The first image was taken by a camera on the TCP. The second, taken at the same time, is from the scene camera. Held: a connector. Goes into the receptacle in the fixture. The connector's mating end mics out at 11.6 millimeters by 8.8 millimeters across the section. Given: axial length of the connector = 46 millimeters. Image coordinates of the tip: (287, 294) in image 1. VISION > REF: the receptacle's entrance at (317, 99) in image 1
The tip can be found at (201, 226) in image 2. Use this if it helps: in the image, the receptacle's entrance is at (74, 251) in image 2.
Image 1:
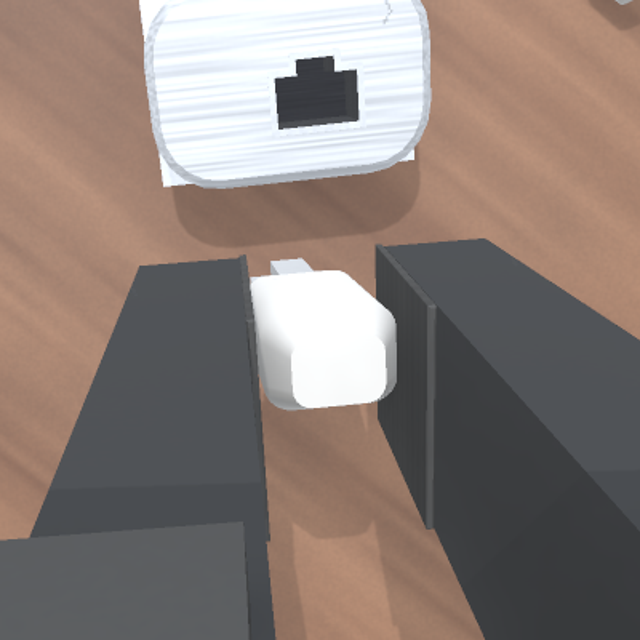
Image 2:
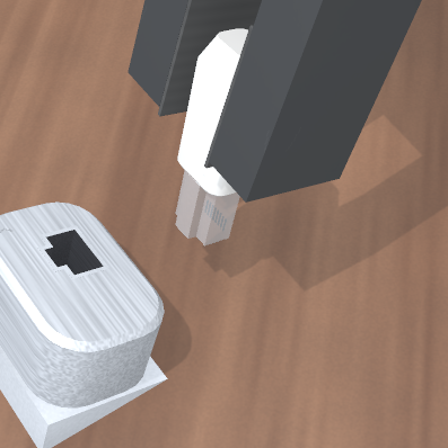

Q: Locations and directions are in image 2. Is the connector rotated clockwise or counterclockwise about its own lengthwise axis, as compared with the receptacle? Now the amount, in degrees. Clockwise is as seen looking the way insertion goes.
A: clockwise, 1°
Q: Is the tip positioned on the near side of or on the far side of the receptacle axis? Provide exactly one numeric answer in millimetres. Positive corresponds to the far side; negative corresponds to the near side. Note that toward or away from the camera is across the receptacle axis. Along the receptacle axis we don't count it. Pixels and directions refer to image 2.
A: 14
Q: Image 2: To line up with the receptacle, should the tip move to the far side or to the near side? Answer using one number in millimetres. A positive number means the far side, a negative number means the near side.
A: -14
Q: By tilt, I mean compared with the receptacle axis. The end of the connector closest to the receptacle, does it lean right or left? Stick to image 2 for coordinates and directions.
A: It leans right.
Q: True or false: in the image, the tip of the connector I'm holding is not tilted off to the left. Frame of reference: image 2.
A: True
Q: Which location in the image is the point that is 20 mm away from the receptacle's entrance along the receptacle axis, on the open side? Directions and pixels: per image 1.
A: (332, 105)
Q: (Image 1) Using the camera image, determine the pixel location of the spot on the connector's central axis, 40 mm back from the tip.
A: (330, 358)
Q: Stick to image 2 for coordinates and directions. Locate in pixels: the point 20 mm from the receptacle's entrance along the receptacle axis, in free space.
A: (90, 179)
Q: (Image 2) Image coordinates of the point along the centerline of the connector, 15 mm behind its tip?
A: (214, 172)
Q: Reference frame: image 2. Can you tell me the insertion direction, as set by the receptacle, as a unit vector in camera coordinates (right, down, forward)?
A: [-0.22, 0.68, 0.69]
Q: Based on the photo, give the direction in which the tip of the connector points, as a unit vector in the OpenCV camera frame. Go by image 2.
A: [-0.15, 0.71, 0.69]
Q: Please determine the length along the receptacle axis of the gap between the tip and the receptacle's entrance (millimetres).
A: 5 mm
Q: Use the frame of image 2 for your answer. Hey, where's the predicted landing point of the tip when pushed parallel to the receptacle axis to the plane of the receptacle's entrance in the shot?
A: (196, 242)
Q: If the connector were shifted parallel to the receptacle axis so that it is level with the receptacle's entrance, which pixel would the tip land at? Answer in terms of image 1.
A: (285, 287)
